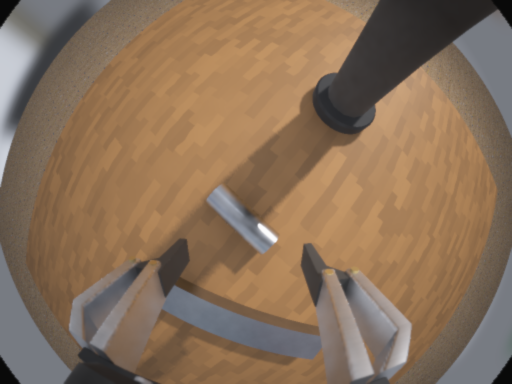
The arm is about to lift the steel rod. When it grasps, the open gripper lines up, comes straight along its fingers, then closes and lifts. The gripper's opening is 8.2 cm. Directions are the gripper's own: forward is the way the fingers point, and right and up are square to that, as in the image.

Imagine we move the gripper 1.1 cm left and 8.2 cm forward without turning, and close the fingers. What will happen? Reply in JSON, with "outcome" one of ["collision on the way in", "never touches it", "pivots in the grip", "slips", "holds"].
{"outcome": "holds"}

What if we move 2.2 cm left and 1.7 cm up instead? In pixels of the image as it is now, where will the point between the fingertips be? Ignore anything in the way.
[211, 230]

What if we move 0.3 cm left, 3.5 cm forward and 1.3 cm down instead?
[243, 247]

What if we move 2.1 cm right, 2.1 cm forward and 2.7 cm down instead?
[270, 269]

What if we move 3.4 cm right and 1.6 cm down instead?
[290, 273]

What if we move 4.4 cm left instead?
[184, 249]

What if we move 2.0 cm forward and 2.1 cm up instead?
[246, 217]

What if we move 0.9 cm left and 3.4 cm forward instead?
[237, 234]

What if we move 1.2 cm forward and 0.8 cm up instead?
[245, 236]
